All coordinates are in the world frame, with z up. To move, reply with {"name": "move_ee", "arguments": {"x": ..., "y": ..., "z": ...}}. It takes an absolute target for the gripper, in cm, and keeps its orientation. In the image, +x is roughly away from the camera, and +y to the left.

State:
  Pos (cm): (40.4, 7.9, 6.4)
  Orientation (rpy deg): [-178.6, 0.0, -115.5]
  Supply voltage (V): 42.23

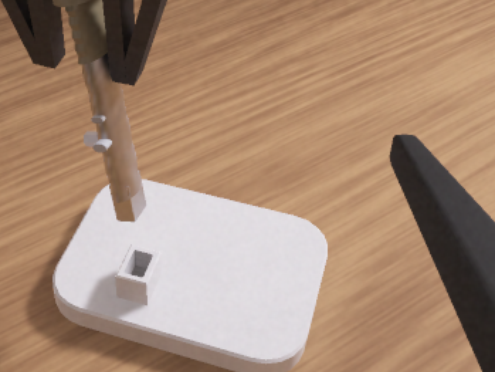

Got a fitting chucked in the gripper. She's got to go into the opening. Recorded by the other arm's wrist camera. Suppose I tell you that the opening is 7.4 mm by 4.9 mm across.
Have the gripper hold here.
{"name": "move_ee", "arguments": {"x": 40.4, "y": 7.9, "z": 6.4}}
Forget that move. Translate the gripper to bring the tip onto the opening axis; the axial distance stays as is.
{"name": "move_ee", "arguments": {"x": 40.3, "y": 7.8, "z": 6.4}}
